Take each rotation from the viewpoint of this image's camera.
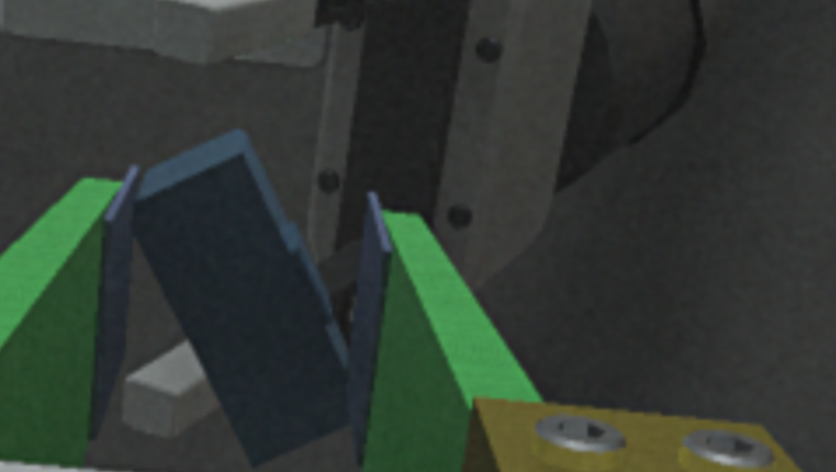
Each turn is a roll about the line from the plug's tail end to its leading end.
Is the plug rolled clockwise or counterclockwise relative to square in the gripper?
counterclockwise
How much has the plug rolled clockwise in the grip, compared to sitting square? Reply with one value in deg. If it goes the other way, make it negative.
-31
